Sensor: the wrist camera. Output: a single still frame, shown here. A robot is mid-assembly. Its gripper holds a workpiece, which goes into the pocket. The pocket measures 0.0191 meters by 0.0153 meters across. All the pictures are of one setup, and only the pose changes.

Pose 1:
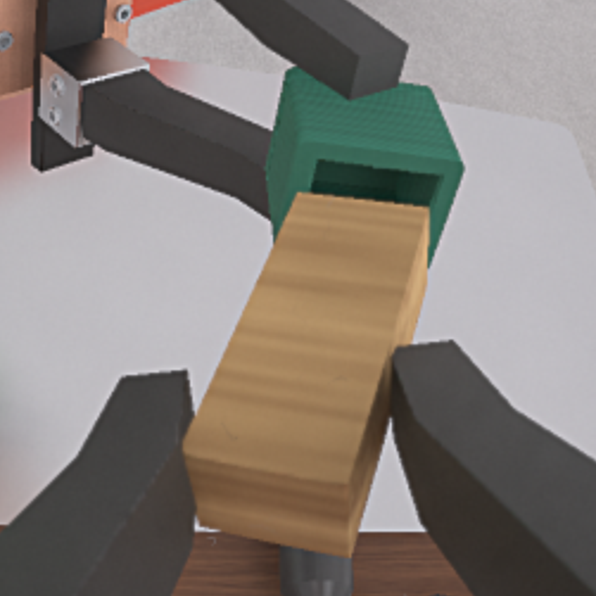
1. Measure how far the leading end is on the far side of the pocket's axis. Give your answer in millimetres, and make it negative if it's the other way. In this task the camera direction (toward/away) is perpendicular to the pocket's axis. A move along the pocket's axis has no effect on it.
-5.5
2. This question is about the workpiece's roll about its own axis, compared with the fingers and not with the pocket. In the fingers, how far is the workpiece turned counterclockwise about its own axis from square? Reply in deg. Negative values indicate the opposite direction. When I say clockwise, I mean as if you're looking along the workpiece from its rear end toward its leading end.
0
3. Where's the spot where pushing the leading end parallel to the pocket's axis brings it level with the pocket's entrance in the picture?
(351, 184)
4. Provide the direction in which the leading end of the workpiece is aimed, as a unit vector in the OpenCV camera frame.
[0.30, -0.70, 0.65]

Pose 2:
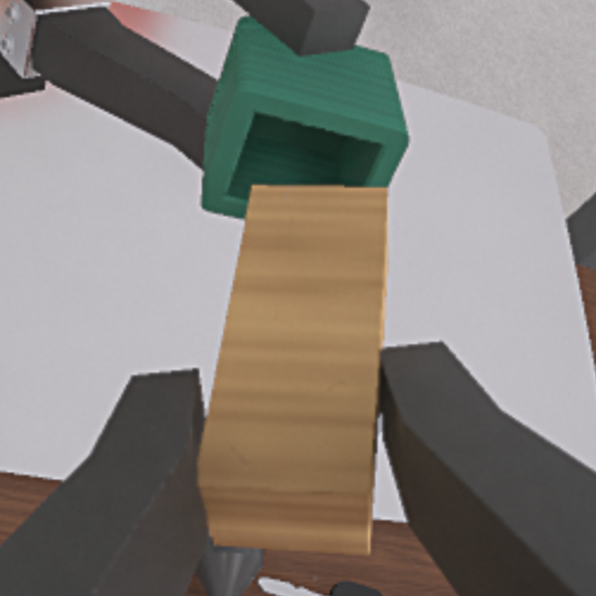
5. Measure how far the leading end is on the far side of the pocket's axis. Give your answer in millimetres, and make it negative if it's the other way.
0.9
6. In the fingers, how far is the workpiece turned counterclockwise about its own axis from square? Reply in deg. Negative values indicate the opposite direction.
1
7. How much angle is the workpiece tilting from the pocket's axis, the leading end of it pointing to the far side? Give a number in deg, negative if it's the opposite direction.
-5
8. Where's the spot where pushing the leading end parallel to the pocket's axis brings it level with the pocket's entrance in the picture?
(318, 176)
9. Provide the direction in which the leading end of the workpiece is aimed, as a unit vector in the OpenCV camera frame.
[0.13, -0.78, 0.61]
